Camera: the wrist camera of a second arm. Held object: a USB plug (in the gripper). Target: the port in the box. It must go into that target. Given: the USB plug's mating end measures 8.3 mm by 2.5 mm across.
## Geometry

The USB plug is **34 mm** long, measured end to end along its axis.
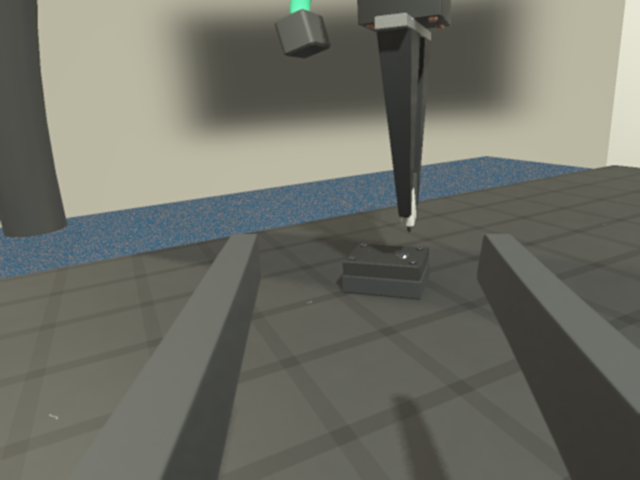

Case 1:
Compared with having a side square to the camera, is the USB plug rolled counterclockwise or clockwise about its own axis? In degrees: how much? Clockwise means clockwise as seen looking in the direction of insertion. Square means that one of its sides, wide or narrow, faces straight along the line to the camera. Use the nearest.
Hard to tell from this view: probably between 46 degrees clockwise and 8 degrees clockwise. A closer look or another angle would help.

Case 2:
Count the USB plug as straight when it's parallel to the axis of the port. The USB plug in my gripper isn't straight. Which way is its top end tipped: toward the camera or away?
Toward the camera.

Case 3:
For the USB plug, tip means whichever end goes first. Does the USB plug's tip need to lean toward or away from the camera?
It needs to lean toward the camera.

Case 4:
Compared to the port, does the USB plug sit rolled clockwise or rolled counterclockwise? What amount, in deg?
Can't tell exactly from this view: somewhere between 24 degrees clockwise and 13 degrees counterclockwise. A closer look or another angle would help.

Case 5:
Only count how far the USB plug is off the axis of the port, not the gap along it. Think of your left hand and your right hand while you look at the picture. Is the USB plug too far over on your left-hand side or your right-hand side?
It's too far over on the right-hand side.

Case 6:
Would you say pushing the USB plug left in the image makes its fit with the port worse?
No

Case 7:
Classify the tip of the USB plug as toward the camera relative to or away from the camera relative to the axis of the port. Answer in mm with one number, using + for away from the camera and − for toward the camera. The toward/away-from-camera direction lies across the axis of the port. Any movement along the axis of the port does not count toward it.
1

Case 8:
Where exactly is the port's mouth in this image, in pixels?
(404, 255)

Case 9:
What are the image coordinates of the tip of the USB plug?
(409, 228)

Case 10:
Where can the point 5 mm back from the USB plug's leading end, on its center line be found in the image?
(409, 222)

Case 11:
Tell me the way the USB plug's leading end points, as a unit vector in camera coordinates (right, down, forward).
[0.19, 0.78, 0.60]

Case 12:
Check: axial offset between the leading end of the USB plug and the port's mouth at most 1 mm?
No

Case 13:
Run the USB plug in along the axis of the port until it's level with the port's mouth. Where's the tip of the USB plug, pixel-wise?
(410, 255)

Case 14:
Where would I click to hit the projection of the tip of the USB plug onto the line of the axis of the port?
(403, 229)
